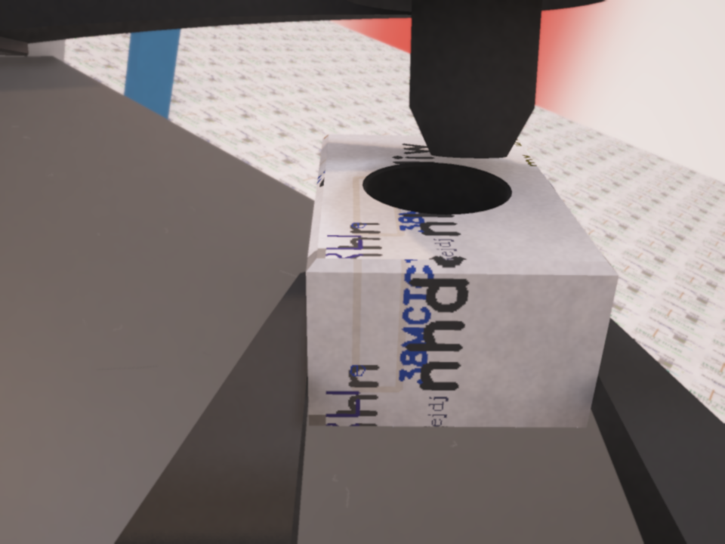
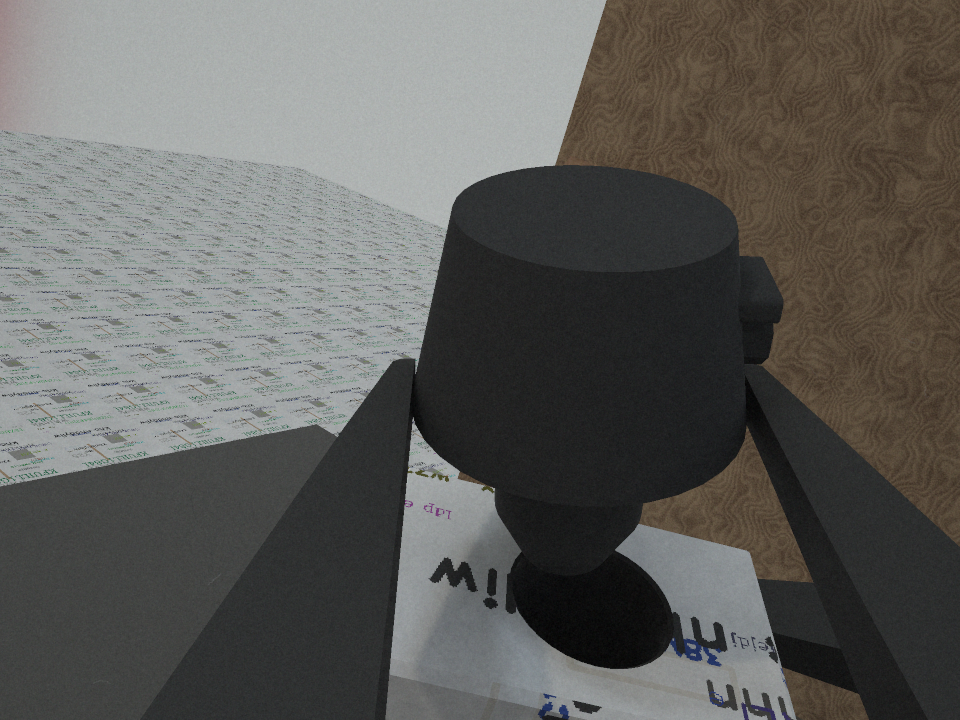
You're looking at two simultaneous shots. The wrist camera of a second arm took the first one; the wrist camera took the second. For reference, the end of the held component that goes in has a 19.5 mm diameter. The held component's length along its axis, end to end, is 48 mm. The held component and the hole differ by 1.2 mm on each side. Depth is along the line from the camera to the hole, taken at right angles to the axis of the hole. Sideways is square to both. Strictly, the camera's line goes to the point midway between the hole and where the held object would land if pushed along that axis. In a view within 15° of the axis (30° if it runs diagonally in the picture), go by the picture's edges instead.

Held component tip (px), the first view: (468,155)
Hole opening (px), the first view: (436,186)
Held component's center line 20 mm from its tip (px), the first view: (475,22)
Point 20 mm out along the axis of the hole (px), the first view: (446,52)
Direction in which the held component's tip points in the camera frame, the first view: [-0.01, 0.97, 0.24]
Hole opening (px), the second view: (591,598)
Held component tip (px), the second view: (564,544)
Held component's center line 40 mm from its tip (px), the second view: (587,280)
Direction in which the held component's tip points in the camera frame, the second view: [-0.02, 0.86, 0.51]
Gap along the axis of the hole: 3.4 mm
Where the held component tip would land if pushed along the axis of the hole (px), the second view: (556,562)
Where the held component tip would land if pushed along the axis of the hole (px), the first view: (466,175)
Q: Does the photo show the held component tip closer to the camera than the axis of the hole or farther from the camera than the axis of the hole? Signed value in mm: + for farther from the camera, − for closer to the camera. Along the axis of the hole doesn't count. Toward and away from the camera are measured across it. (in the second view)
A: +3.7
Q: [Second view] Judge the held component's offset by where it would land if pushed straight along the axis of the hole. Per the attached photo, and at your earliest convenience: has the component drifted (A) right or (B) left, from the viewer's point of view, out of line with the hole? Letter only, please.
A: B
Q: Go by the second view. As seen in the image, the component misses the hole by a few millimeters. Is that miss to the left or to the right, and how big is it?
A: To the left, 6.3 mm
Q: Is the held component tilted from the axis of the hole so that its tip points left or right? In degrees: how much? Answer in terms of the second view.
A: Right, 13.0°
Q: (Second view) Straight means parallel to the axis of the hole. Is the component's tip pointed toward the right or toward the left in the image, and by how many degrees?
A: Toward the right, 13.0°
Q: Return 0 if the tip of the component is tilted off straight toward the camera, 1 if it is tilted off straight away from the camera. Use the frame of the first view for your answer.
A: 0
